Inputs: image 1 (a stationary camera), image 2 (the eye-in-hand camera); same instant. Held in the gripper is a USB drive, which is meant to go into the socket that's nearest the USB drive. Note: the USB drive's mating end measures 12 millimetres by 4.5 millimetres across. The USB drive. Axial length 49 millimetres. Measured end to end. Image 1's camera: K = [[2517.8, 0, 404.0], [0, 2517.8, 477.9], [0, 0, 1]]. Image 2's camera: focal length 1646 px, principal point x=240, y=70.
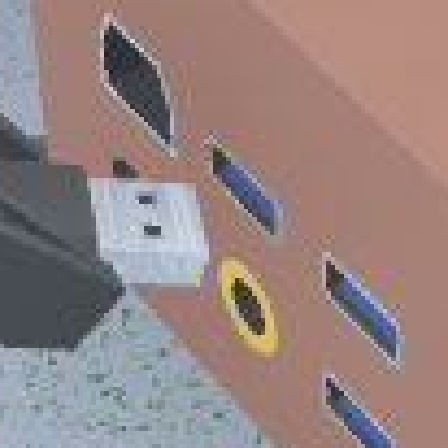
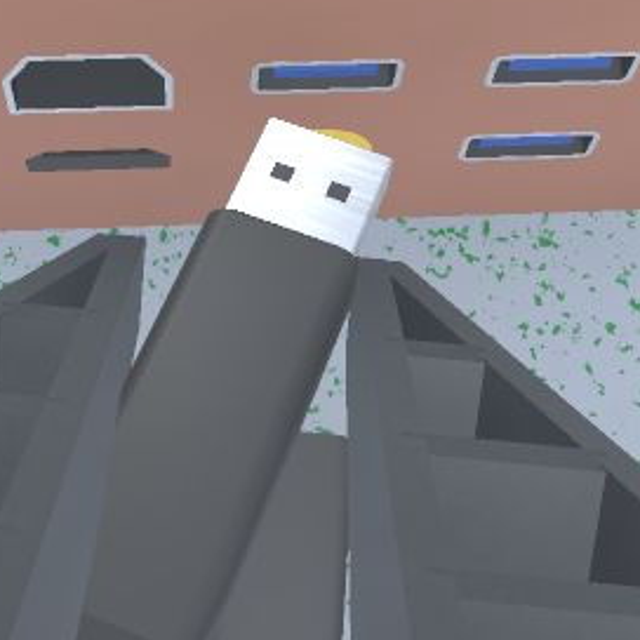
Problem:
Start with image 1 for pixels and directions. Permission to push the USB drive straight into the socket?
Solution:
No. Swing the USB drive's tail end 27° down in the image and 7° closer to the camera, pivoting on its tip. Move the USB drive 2.3 mm up in the image and 2.4 mm closer to the camera. Then guide it straight in.
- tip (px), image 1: x=198, y=235
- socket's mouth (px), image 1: x=243, y=190
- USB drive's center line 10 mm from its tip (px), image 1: x=105, y=229
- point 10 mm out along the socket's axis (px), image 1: x=163, y=226
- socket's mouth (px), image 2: x=326, y=76
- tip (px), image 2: x=329, y=150
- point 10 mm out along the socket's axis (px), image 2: x=334, y=177
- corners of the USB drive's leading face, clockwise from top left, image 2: x=269, y=114, x=394, y=157, x=387, y=186, x=266, y=144
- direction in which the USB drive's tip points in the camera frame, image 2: [0.36, -0.70, 0.62]
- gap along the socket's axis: 5.9 mm
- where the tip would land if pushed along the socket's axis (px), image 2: x=324, y=92
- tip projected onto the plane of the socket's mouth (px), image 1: x=245, y=213

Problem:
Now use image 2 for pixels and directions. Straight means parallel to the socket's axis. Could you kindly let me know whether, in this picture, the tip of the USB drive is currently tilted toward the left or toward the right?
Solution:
The tip is tilted toward the right.

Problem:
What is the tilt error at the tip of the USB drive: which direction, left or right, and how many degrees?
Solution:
Right, 22°
